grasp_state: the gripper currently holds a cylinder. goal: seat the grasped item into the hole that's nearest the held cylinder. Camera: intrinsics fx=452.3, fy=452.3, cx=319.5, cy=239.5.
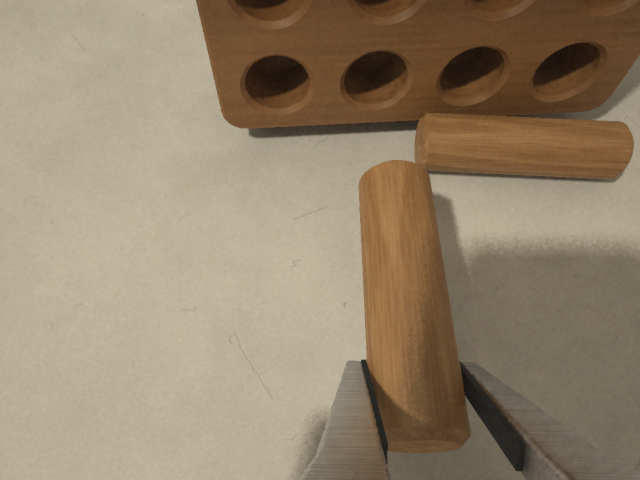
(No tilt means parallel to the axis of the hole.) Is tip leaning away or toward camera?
away
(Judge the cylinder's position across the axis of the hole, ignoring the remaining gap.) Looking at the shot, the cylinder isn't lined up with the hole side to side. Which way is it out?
Left
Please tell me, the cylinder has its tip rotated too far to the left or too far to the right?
Too far to the right.
